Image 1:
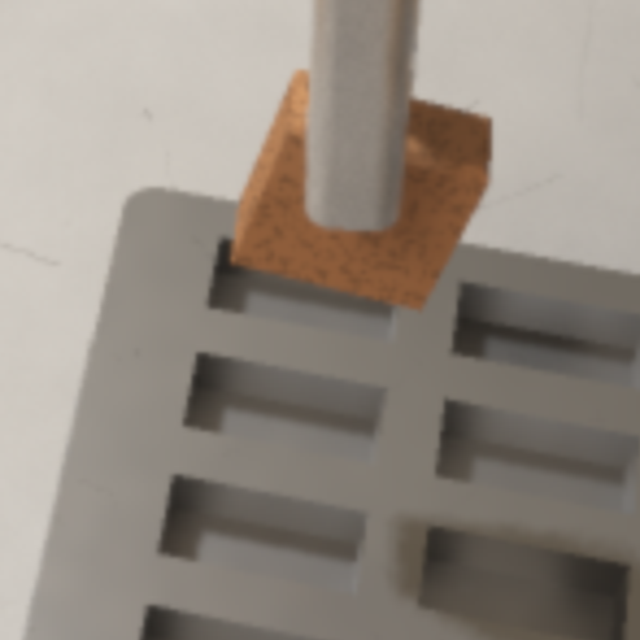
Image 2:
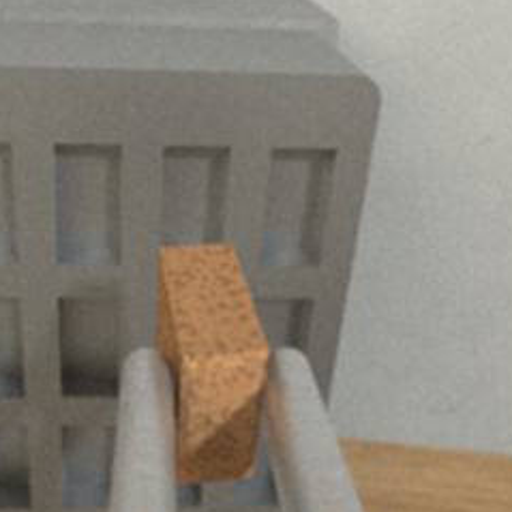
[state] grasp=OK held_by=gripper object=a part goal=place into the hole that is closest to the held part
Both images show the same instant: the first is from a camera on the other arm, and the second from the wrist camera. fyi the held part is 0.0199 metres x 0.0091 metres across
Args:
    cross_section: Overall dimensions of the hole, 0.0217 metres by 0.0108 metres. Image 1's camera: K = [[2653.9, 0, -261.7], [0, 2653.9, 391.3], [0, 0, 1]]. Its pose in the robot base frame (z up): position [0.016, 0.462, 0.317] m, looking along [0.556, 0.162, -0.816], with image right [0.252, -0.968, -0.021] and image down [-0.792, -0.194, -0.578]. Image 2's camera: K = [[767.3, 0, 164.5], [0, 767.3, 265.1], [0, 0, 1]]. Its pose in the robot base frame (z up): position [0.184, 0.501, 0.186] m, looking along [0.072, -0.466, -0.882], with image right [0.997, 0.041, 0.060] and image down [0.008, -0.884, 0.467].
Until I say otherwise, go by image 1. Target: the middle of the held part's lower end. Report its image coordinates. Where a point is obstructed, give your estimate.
(326,260)
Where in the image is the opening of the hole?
(285,407)
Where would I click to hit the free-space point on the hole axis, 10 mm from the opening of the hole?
(298,355)
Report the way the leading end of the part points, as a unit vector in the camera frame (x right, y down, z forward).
[-0.13, 0.60, 0.79]
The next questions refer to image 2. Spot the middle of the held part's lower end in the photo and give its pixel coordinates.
(191,304)
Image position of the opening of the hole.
(193,208)
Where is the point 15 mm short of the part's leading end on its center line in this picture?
(211,385)
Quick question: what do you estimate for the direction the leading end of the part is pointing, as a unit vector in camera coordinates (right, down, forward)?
[-0.13, -0.59, 0.80]
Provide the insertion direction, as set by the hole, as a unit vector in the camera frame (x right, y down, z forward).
[-0.06, -0.47, 0.88]
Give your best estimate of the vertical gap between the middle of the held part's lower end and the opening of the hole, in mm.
30.9
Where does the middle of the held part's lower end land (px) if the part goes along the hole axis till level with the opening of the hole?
(174,209)
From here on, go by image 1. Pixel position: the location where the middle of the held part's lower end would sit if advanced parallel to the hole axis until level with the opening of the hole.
(282,429)
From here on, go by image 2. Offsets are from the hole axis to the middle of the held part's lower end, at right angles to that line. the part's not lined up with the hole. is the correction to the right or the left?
to the right
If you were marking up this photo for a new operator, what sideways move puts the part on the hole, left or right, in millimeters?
Right, 3.1 mm
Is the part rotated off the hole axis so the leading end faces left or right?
Left
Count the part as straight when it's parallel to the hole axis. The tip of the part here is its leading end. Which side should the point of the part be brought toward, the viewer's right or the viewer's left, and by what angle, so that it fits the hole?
The viewer's right, 2°
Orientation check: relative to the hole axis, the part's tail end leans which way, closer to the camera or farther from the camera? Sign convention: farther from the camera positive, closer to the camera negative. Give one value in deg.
9
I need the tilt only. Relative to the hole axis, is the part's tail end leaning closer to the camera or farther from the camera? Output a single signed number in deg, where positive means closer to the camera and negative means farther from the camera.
-9
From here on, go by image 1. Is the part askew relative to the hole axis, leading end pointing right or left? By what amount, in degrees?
8° left
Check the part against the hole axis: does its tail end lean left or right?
Right
